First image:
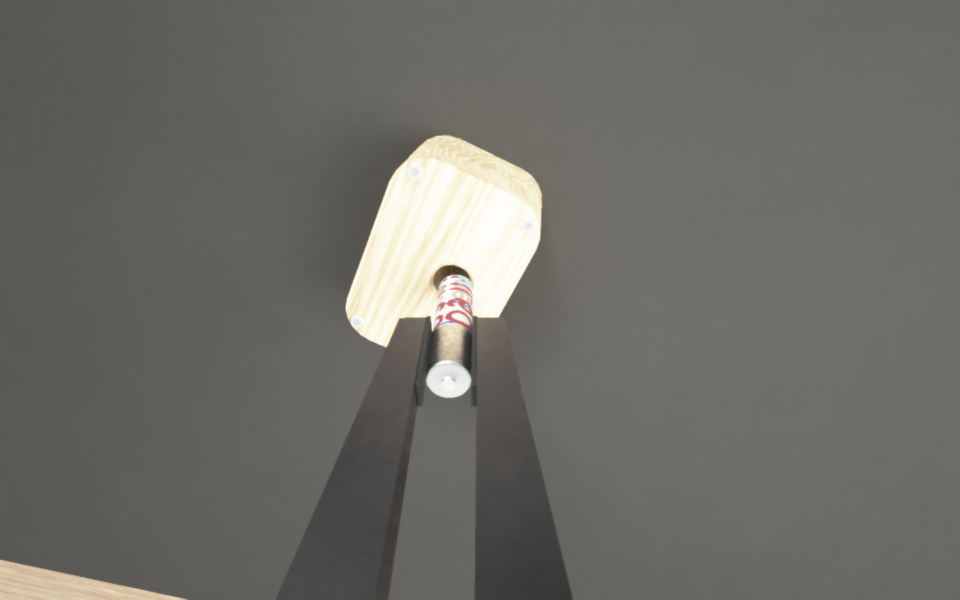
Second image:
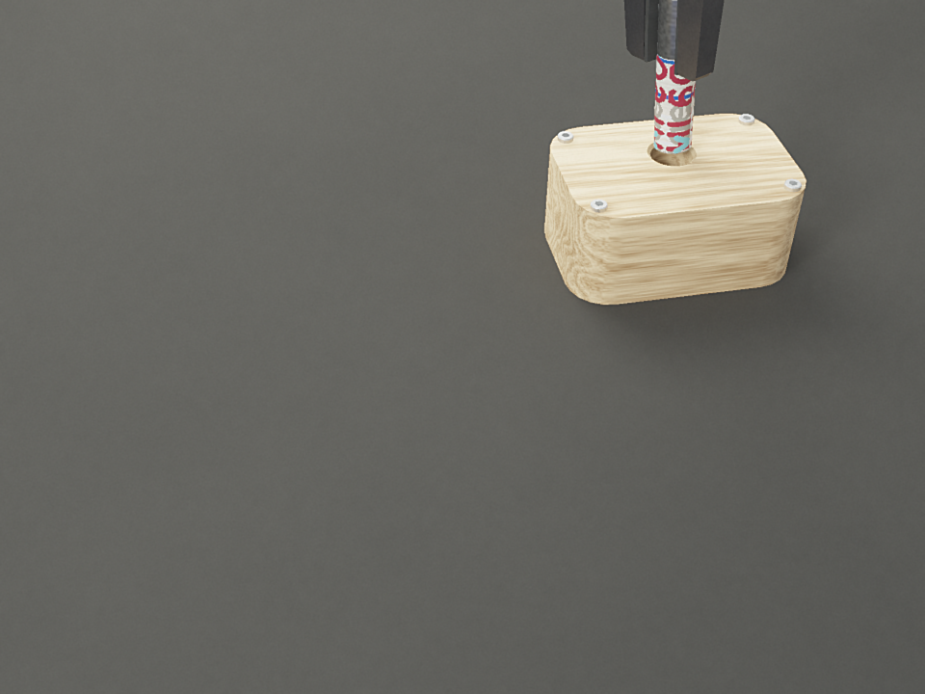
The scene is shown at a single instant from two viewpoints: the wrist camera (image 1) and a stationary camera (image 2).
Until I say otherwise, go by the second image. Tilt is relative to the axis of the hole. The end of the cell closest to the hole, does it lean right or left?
It leans right.
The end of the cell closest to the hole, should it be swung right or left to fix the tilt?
It should be swung left.
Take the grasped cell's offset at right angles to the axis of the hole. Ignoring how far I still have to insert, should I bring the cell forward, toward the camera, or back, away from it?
I should bring it forward.
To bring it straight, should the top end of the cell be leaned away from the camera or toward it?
Lean it 5 degrees toward the camera.
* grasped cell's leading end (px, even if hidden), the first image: (456,289)
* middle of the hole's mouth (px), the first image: (451,283)
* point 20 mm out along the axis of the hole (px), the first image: (439,317)
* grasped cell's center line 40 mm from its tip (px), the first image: (449,370)
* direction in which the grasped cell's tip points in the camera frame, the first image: [0.00, -0.49, 0.87]
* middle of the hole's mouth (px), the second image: (671,152)
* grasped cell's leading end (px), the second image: (672,146)
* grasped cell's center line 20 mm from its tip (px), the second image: (675,79)
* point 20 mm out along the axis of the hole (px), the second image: (681,88)
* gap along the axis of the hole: 0.7 mm
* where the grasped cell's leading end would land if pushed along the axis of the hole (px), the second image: (672,148)
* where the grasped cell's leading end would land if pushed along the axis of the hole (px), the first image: (456,288)
